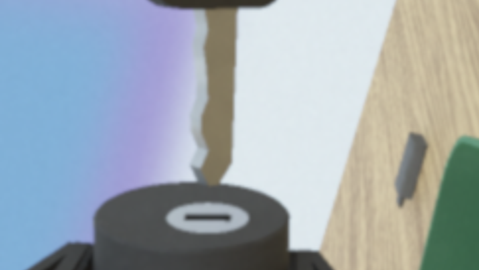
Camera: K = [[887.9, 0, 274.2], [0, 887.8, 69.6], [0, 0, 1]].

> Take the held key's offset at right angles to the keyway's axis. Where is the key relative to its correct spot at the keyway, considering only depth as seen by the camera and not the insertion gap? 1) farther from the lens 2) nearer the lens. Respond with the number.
2
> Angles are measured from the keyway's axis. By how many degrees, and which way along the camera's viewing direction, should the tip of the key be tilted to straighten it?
4° away from the camera
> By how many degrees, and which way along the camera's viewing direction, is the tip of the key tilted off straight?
4° toward the camera
